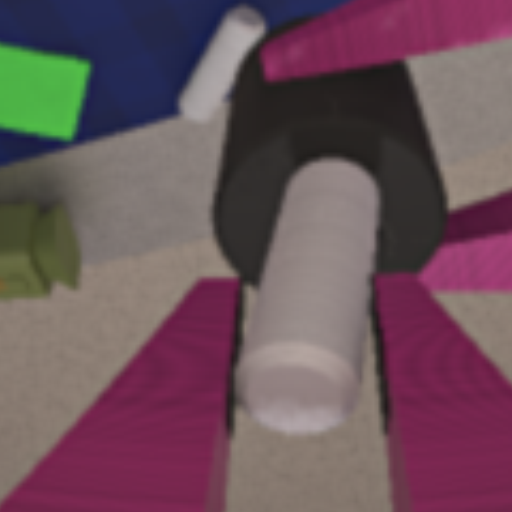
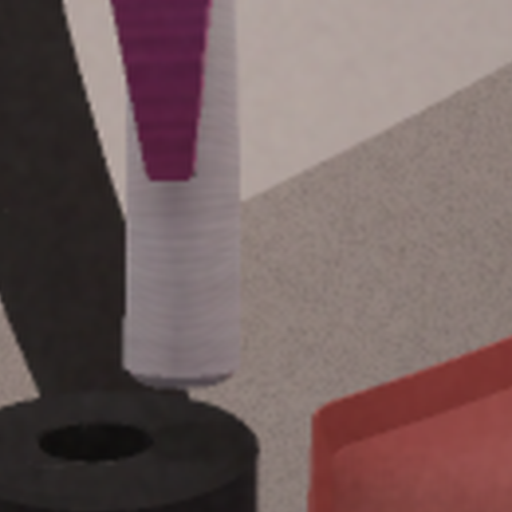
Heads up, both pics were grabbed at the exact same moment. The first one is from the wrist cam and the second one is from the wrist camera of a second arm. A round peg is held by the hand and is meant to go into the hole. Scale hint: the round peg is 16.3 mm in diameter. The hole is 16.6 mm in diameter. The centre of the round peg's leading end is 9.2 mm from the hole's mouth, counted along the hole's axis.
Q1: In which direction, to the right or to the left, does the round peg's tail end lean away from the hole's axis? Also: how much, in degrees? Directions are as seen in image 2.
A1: right, 1.6 deg
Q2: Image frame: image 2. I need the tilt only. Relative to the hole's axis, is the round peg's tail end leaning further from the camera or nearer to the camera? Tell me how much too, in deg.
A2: further, 6.4 deg
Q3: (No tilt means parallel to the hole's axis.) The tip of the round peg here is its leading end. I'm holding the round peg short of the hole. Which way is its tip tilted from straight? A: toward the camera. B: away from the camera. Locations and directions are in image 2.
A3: A
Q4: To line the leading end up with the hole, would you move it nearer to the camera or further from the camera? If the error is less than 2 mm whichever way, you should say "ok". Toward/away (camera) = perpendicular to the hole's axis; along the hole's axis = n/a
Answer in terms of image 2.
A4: ok
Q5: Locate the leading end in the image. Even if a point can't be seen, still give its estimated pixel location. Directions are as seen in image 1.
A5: (333, 194)
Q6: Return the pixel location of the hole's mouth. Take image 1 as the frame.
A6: (336, 225)
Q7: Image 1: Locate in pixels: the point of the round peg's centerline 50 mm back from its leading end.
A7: (300, 365)
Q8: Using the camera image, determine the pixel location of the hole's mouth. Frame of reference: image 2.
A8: (95, 438)
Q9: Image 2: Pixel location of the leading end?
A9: (182, 380)
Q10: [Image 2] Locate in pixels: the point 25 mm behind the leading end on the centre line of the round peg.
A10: (182, 207)
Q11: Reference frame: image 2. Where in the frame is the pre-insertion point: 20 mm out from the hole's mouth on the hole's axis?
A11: (91, 309)
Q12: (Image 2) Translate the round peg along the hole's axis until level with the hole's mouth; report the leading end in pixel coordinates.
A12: (182, 438)
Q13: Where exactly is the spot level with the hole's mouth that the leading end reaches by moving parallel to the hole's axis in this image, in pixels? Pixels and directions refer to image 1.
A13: (331, 170)
